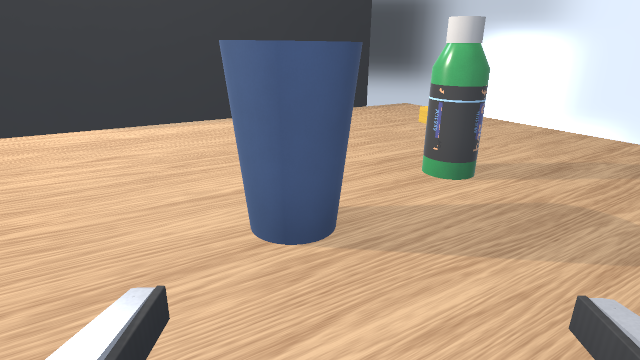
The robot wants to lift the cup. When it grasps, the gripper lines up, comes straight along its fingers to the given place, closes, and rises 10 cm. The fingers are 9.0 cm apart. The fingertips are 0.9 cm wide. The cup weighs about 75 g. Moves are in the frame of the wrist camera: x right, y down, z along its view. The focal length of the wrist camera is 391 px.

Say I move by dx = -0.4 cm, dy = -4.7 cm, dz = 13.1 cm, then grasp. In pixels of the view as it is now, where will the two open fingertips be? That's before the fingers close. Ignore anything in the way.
[252, 145] and [412, 148]

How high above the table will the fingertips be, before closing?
5.4 cm

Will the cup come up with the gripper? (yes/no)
no

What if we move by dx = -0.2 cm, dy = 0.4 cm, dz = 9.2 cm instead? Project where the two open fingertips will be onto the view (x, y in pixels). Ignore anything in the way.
[240, 247] and [437, 251]

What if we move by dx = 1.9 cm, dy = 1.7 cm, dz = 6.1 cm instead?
[280, 296] and [517, 301]
